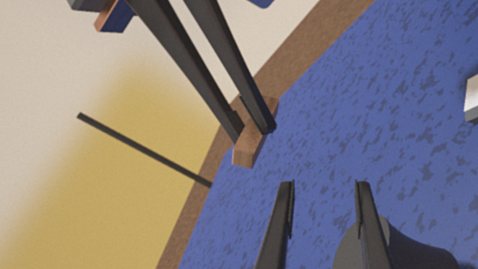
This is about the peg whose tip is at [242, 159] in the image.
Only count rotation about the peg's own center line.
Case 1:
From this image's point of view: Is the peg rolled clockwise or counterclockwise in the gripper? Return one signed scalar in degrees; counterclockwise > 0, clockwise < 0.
31
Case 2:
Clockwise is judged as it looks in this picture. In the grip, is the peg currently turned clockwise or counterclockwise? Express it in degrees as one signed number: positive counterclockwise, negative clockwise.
31
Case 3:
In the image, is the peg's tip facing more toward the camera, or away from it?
toward
